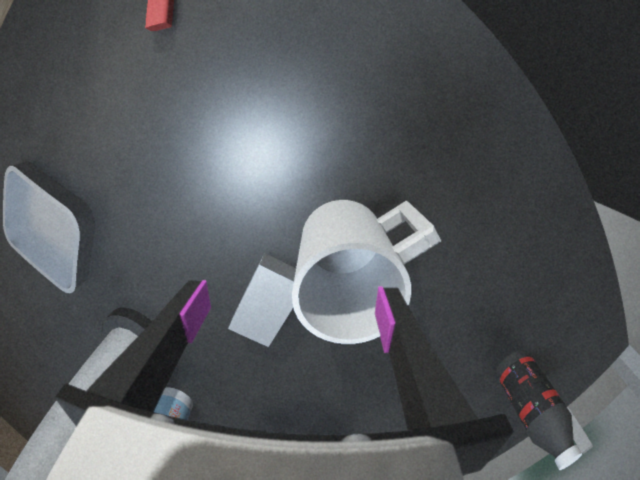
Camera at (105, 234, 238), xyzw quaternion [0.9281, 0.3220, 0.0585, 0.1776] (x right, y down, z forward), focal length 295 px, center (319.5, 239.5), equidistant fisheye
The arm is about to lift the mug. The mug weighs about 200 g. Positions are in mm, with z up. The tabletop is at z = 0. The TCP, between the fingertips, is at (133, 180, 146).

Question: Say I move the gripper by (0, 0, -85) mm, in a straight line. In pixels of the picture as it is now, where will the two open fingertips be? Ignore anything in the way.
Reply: (254, 224) and (353, 226)

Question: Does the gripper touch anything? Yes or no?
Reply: Yes
